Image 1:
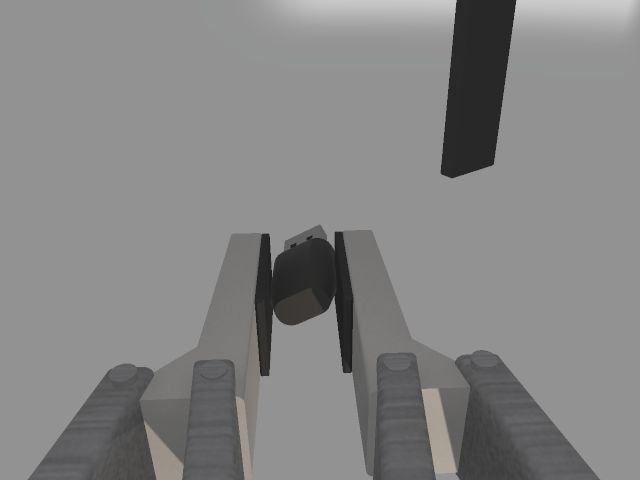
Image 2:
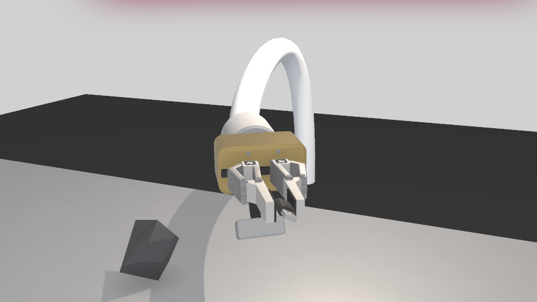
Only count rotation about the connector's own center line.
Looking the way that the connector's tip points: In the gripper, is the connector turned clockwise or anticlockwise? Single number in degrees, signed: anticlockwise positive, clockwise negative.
28
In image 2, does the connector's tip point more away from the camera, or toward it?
toward
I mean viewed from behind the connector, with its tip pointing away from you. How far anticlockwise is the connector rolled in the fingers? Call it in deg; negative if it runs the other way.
28
